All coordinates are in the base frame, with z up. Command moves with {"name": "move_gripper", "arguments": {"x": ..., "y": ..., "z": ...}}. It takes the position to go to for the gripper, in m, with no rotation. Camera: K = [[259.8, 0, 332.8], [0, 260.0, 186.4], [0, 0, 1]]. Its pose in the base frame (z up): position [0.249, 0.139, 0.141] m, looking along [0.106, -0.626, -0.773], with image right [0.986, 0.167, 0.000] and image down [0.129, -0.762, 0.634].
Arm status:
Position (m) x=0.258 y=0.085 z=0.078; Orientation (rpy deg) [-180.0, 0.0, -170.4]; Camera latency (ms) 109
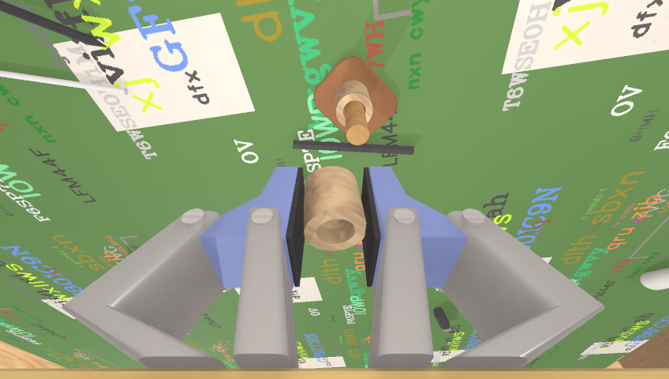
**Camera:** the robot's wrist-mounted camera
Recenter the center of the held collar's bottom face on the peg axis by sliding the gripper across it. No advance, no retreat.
{"name": "move_gripper", "arguments": {"x": 0.268, "y": 0.090, "z": 0.078}}
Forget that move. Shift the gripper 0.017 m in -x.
{"name": "move_gripper", "arguments": {"x": 0.241, "y": 0.085, "z": 0.078}}
